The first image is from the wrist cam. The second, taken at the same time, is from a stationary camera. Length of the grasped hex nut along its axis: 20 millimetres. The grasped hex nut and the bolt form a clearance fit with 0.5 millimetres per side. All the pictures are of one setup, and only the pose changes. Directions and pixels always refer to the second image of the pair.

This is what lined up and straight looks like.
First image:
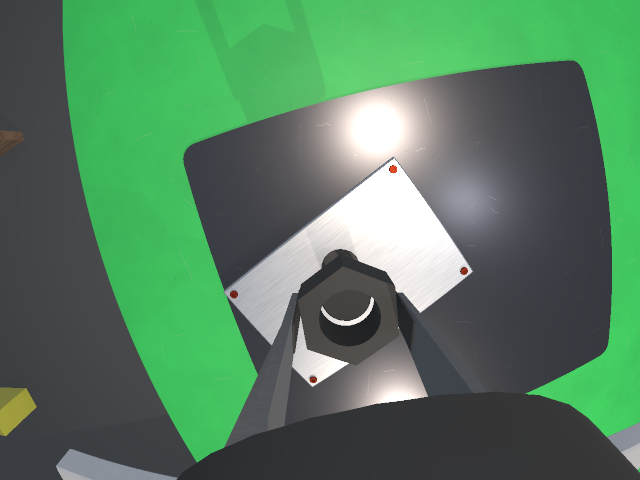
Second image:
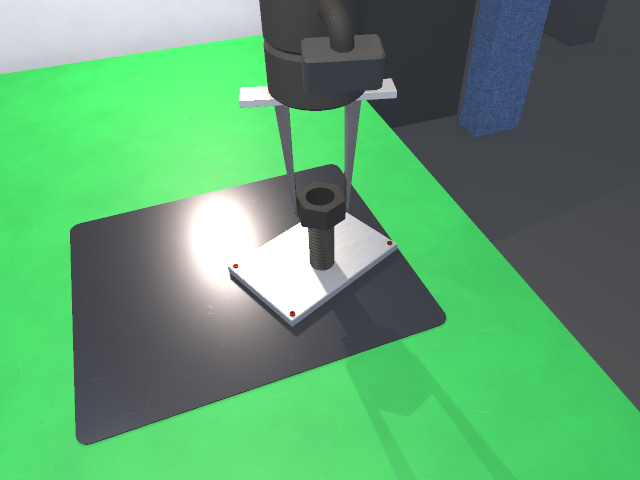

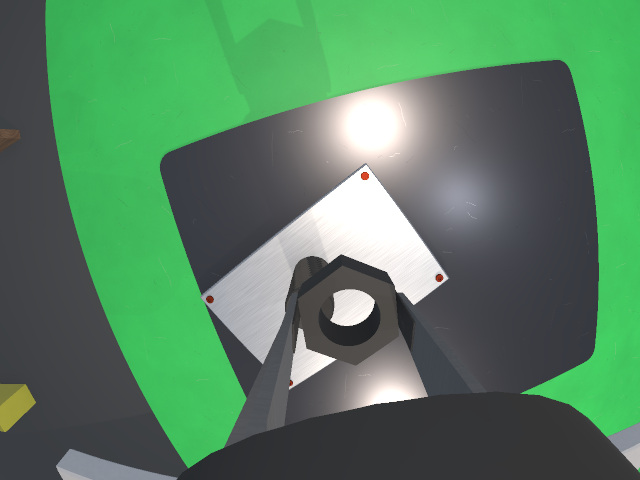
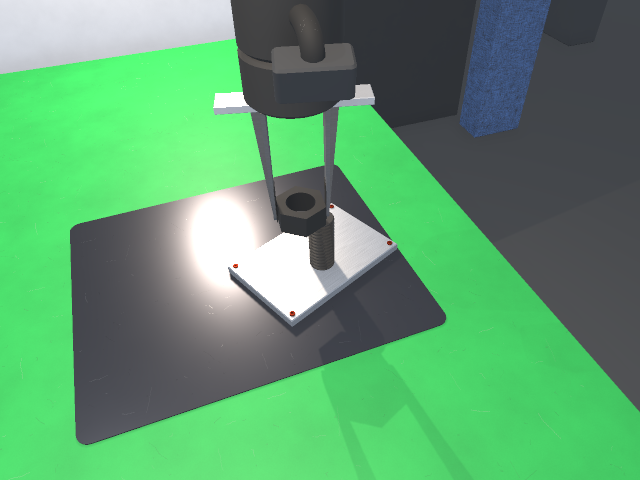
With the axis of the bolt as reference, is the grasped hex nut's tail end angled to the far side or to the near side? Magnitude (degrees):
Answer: 2 degrees to the near side

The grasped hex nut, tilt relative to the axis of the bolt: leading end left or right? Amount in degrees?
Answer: 2 degrees left

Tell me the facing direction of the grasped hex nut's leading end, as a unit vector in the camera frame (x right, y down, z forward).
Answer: [0.00, 0.72, 0.69]

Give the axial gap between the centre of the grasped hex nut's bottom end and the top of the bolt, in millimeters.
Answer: 3

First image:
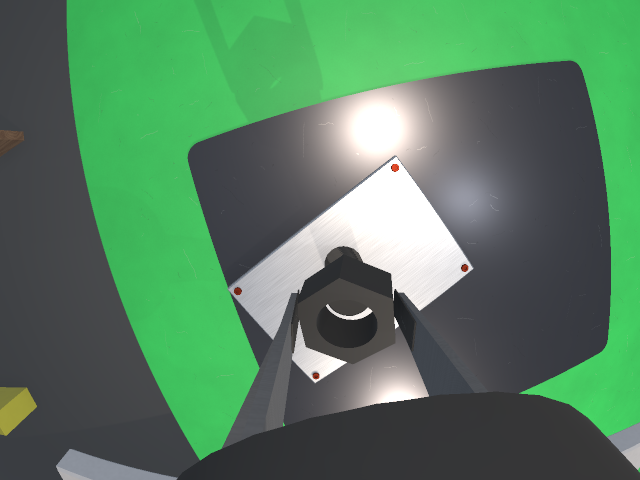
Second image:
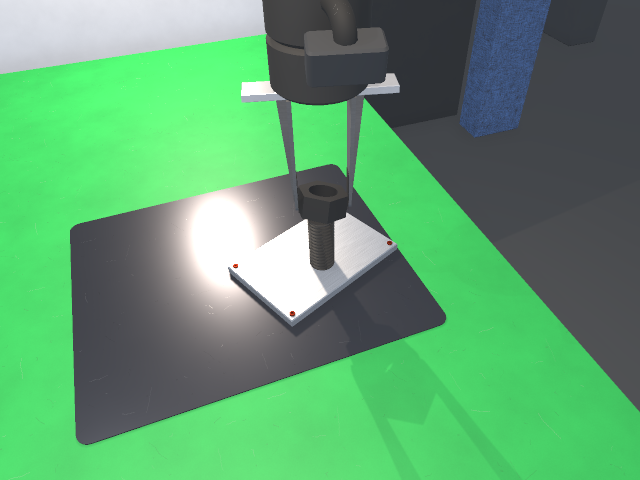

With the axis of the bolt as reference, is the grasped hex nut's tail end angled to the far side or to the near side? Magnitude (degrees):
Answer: 13 degrees to the far side

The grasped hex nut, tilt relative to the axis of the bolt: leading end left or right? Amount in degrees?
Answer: 7 degrees left

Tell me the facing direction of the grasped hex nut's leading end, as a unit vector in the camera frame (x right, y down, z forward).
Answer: [-0.10, 0.87, 0.48]

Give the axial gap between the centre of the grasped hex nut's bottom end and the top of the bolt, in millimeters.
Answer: 6

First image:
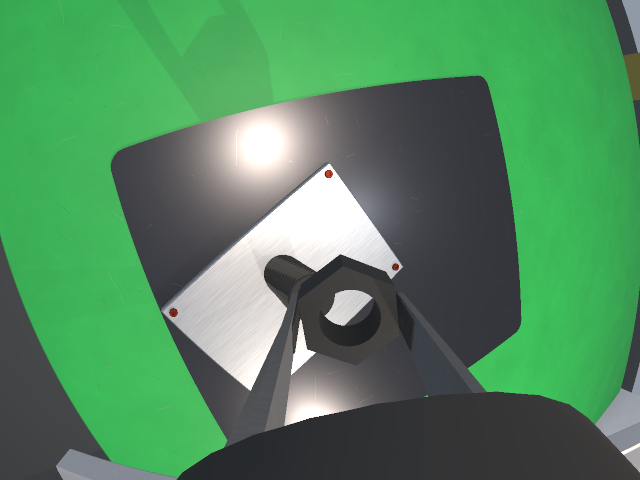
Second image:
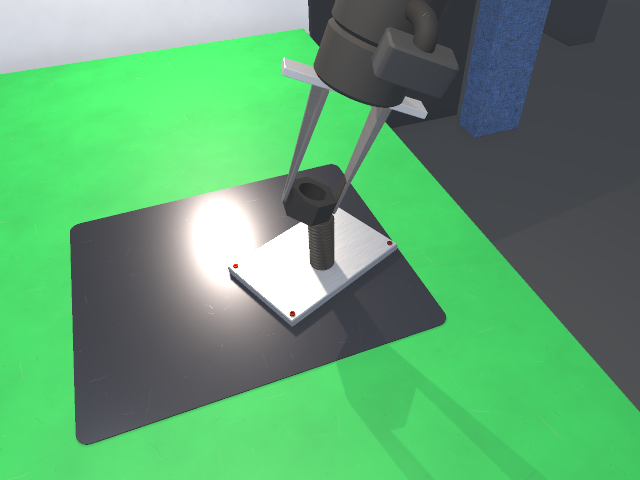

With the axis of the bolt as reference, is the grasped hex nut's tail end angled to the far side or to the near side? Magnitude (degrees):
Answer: 4 degrees to the far side

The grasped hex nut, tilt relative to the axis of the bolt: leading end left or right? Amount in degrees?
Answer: 21 degrees left

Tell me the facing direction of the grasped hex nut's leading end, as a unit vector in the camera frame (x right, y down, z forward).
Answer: [-0.33, 0.75, 0.57]

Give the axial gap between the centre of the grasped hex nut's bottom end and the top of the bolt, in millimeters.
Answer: 9
